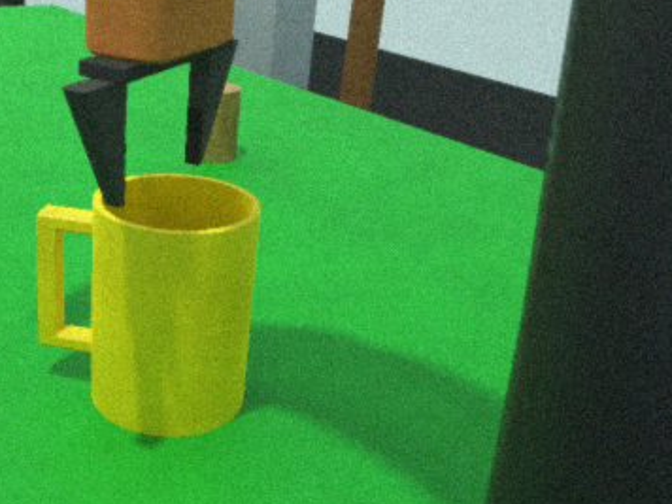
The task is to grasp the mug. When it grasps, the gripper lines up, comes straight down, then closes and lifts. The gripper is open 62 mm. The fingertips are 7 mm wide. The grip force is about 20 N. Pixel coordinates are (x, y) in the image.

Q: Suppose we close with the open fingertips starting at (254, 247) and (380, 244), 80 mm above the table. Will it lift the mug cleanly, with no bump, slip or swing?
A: No
